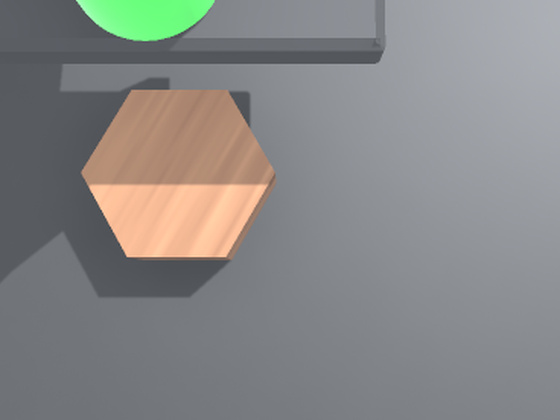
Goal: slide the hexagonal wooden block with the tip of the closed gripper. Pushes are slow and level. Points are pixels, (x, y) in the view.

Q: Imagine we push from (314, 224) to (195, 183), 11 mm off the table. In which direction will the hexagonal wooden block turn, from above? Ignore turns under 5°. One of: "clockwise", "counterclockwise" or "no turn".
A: no turn
